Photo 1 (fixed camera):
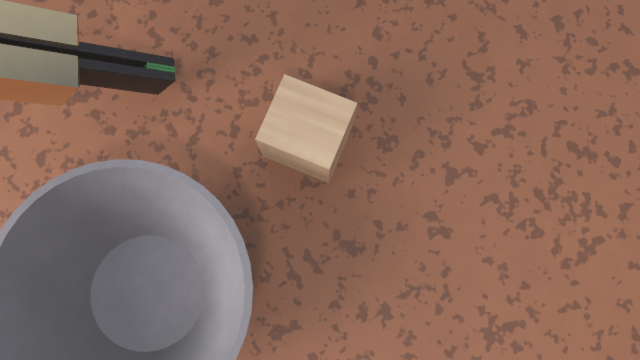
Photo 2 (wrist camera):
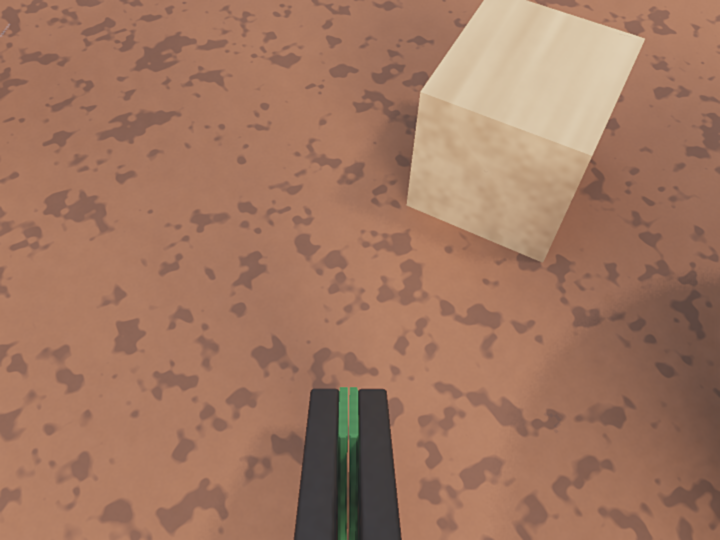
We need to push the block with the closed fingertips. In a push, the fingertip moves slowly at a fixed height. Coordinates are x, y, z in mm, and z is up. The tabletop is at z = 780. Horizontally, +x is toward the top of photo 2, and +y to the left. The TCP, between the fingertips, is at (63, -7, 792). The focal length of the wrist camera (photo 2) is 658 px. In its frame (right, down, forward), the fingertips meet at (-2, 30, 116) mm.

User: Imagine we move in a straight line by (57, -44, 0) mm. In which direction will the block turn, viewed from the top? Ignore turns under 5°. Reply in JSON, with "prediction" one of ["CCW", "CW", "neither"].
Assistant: {"prediction": "CCW"}
